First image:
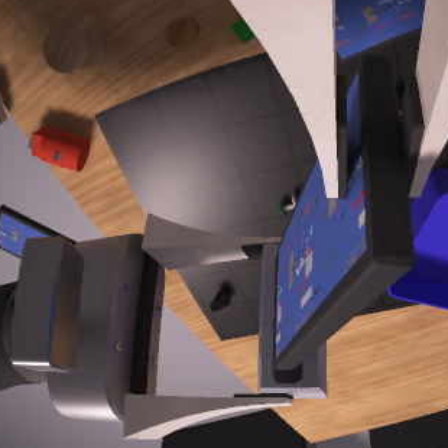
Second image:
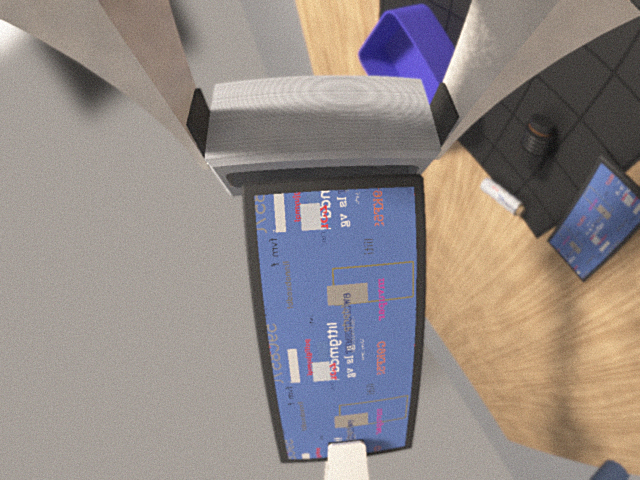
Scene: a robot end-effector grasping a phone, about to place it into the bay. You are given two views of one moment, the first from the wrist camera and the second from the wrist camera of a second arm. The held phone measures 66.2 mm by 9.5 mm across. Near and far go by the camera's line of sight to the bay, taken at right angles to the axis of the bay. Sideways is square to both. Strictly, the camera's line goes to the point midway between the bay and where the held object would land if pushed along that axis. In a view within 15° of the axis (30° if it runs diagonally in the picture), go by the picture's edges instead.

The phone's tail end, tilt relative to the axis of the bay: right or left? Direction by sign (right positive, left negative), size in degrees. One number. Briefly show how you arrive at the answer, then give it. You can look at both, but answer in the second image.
Tip at (334, 177)
50 mm back along its center line: (341, 310)
If it were straight, that would be at (345, 319)
The difference has a component of 2.6 px left
At about 2.81 px/mm, that's 2.6 / 2.81 = 0.9 mm
Its tail end leans asin(0.9 / 50) = 1° that way, so its tip points right
Answer: -1
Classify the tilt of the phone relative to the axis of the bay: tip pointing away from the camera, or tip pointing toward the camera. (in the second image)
toward
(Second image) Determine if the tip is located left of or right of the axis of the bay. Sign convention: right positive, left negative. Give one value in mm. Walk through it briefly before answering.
Tip at (334, 177), bay at (323, 175)
Gap along the axis ≈ 1.5 mm
Pushed straight in, it lands at (333, 173)
Its miss has a component of 10.5 px right
Scale that way ≈ 2.74 px/mm
Offset = 10.5 / 2.74 = 3.8 mm
Answer: +3.8
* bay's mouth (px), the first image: (288, 313)
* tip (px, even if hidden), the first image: (284, 305)
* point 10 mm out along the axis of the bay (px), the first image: (285, 307)
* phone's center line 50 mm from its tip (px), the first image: (306, 268)
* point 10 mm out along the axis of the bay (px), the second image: (325, 201)
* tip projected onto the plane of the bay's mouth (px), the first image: (284, 306)
